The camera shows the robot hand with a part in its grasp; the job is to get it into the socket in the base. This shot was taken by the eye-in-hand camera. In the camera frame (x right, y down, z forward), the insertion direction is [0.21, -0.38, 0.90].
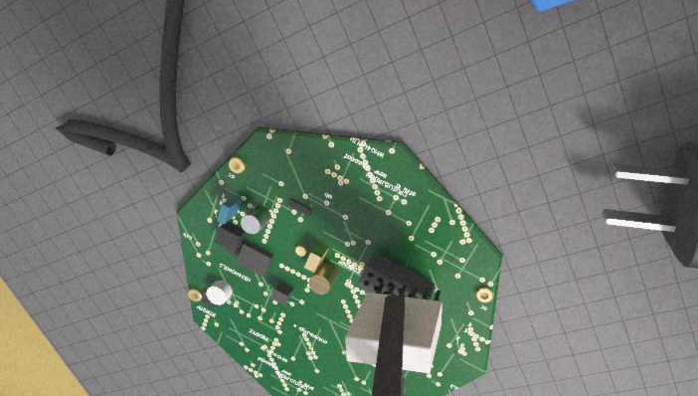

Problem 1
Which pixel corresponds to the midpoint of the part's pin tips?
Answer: [409, 292]
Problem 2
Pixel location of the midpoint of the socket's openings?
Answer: [393, 292]
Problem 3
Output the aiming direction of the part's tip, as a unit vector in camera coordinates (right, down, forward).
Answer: [0.21, -0.38, 0.90]
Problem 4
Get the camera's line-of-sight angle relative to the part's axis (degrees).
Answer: 35
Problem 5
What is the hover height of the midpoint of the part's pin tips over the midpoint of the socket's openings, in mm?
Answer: 1.2
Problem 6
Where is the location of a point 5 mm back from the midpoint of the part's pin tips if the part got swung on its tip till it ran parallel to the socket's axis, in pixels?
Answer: [406, 302]
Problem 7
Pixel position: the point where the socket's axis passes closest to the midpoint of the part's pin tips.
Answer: [392, 294]
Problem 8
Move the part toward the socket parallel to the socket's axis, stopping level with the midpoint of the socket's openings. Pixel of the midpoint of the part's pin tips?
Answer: [410, 290]
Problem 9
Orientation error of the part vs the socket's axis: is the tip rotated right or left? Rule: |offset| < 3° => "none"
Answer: none
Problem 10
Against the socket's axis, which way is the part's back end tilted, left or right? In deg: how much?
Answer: 0°
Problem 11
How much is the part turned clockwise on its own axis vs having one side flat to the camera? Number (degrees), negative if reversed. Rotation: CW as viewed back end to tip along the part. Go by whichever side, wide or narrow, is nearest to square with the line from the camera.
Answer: -16
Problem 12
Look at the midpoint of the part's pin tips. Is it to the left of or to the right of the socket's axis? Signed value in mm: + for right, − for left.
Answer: 4.8
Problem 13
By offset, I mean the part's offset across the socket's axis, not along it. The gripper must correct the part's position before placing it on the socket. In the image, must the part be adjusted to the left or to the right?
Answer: To the left
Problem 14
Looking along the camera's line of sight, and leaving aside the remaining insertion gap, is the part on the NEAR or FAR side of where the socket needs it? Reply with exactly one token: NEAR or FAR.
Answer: NEAR
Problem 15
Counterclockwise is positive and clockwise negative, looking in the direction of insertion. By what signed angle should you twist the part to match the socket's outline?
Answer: -25°
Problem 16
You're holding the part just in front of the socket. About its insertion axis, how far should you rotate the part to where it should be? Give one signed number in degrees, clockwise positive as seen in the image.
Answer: +25°
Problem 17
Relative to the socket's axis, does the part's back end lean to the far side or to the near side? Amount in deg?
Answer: 0°
